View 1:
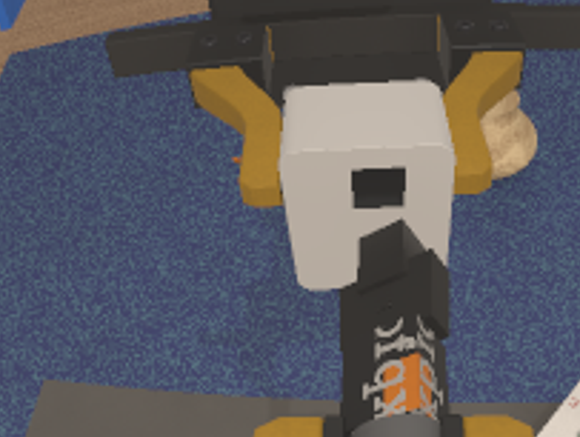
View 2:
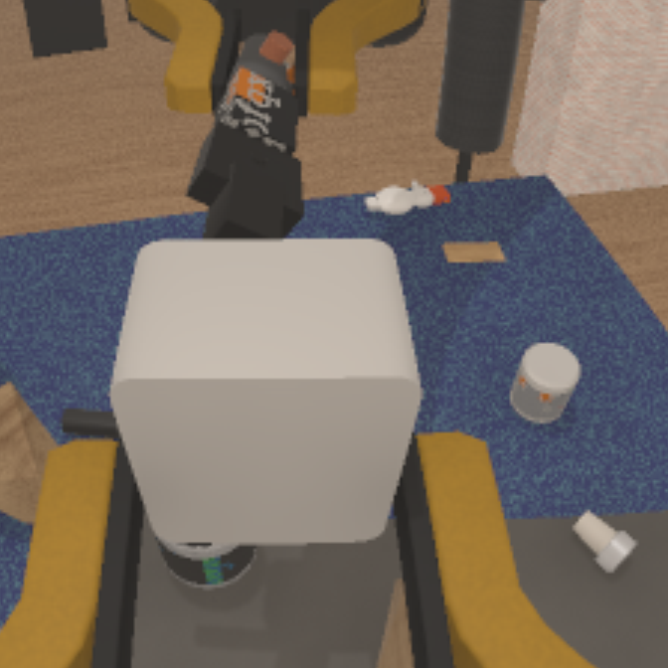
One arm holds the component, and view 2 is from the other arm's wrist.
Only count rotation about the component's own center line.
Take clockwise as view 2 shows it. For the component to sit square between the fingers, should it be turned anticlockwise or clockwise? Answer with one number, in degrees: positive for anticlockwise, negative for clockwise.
+31

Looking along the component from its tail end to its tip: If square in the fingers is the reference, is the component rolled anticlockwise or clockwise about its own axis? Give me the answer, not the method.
Anticlockwise

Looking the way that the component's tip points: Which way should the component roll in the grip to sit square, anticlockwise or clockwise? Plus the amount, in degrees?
31 degrees clockwise
